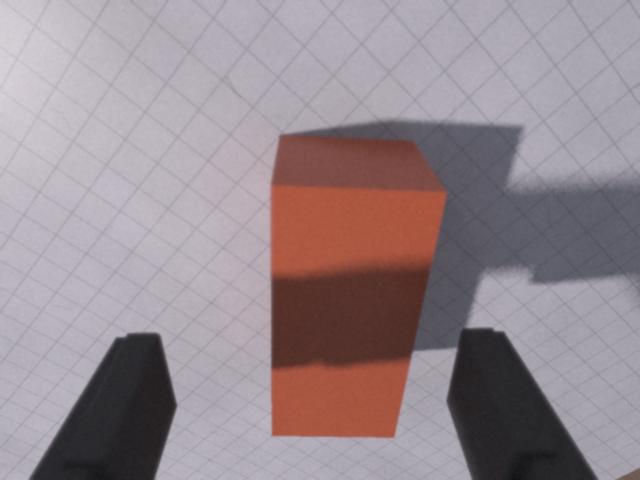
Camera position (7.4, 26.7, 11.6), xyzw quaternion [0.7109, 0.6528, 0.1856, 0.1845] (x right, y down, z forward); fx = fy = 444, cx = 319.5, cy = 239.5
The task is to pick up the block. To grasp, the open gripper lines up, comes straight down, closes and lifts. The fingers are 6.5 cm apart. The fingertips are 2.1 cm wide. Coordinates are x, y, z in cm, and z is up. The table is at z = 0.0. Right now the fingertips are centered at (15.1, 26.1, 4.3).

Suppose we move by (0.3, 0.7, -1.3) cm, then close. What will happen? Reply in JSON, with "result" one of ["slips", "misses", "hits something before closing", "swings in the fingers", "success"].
{"result": "success"}
